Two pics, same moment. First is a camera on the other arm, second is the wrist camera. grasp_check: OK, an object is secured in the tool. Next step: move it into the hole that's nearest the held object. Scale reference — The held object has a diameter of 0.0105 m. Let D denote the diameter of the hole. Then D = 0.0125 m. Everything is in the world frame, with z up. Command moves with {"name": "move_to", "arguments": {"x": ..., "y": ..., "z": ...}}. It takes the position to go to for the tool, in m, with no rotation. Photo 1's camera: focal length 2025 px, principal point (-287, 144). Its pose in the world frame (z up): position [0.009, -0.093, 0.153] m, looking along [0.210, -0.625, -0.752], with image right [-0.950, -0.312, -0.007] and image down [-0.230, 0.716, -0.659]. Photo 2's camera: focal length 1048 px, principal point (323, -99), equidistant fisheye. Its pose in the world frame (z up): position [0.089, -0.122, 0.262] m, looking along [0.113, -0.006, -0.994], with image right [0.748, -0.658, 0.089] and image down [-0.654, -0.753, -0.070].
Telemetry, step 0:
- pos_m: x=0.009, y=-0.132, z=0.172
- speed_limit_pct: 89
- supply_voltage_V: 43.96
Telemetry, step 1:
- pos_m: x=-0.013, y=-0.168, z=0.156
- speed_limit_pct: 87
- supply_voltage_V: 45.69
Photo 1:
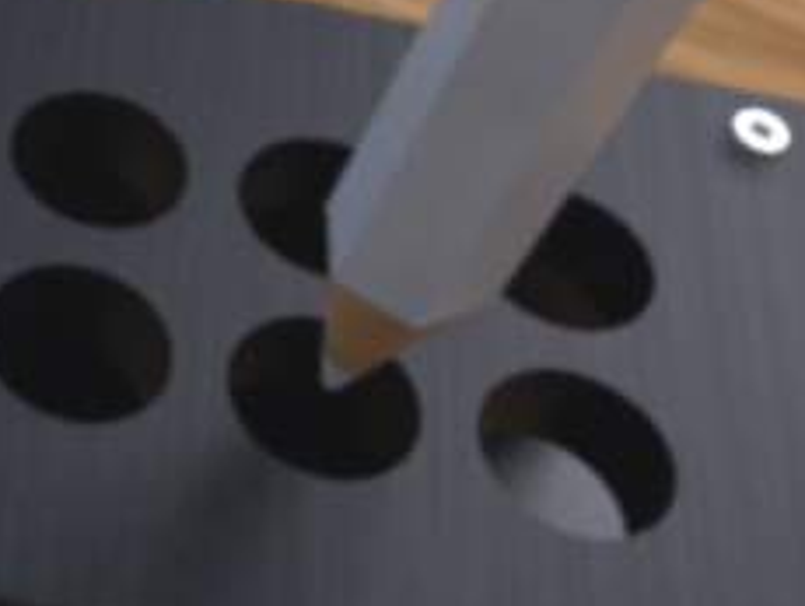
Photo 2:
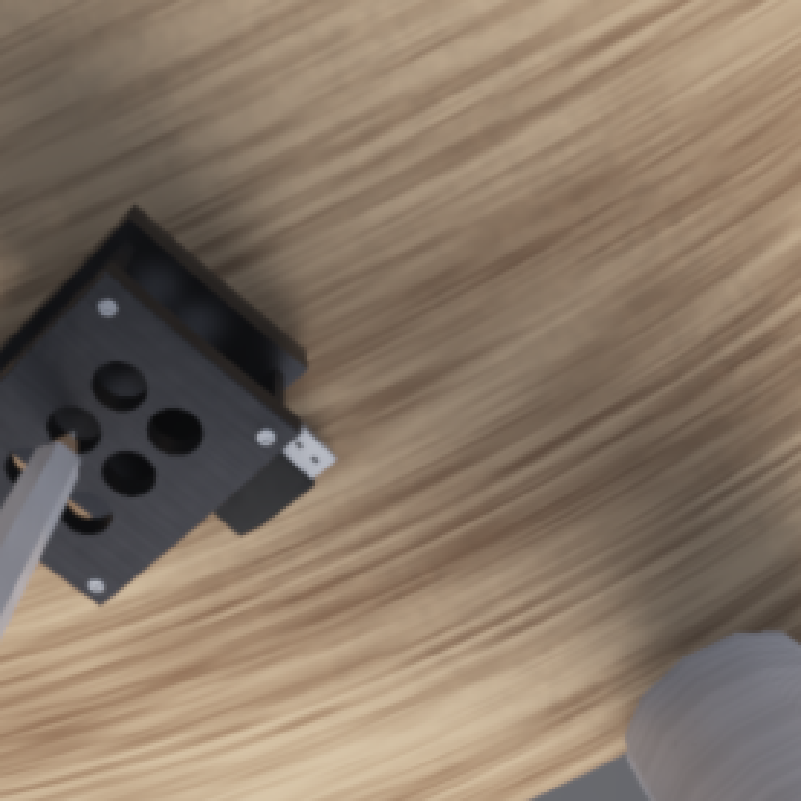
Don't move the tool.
{"name": "move_to", "arguments": {"x": -0.013, "y": -0.168, "z": 0.156}}

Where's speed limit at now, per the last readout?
87%

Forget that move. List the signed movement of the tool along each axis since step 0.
x=-0.022, y=-0.036, z=-0.016
